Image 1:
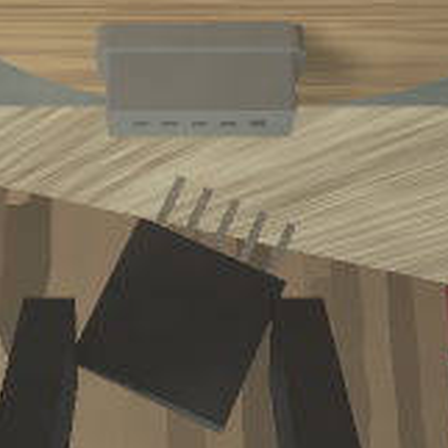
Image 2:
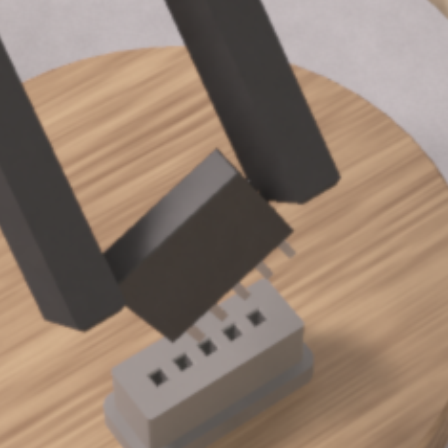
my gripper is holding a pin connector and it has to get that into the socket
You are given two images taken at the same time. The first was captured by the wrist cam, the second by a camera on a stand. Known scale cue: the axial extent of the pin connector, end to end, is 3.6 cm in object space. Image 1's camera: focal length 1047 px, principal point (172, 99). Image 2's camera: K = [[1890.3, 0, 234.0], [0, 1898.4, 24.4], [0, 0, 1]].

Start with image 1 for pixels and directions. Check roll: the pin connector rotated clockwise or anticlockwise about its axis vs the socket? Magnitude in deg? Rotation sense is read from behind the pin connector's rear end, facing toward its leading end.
0 degrees

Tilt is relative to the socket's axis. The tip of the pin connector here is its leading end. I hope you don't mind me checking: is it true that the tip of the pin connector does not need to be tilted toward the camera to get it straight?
No

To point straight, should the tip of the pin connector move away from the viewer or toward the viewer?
toward

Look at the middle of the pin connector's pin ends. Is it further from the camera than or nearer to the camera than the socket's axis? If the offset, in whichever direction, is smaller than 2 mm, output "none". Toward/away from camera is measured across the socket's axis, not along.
Further

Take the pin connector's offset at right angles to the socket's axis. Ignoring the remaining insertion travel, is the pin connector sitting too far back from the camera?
Yes.

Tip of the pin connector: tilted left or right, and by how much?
Right by 25°

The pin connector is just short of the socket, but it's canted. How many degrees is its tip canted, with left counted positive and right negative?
-25°
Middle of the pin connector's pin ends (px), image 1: (236, 201)
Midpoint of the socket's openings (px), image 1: (200, 124)
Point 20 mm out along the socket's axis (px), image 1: (201, 235)
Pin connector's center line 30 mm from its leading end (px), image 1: (161, 362)
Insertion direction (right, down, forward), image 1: [0.00, -0.92, 0.40]
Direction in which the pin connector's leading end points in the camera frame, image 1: [0.42, -0.83, 0.37]
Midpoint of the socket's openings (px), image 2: (208, 346)
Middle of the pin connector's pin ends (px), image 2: (245, 294)
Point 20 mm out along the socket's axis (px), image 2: (207, 279)
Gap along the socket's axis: 1.33 cm
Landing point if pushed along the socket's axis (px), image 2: (245, 338)
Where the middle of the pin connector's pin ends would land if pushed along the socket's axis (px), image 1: (234, 129)
